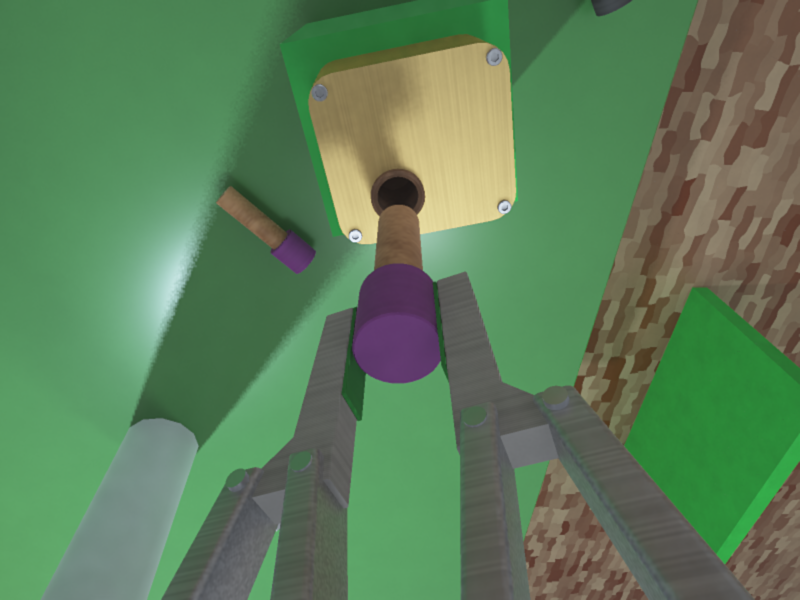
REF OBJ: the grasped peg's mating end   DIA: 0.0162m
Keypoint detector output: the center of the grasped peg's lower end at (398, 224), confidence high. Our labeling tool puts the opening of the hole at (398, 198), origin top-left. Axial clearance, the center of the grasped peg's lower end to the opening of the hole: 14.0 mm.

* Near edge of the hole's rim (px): (394, 178)
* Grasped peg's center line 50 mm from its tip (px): (398, 293)
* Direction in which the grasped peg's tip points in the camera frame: [0.00, -0.55, 0.84]
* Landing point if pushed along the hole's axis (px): (396, 210)
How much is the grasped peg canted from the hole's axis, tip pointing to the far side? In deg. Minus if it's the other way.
0
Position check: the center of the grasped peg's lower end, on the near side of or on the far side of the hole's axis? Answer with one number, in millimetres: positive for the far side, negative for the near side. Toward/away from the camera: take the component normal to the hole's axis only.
5
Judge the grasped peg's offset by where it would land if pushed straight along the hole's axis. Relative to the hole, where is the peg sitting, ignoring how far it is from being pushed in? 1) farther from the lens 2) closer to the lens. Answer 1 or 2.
1
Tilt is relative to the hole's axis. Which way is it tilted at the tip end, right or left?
right
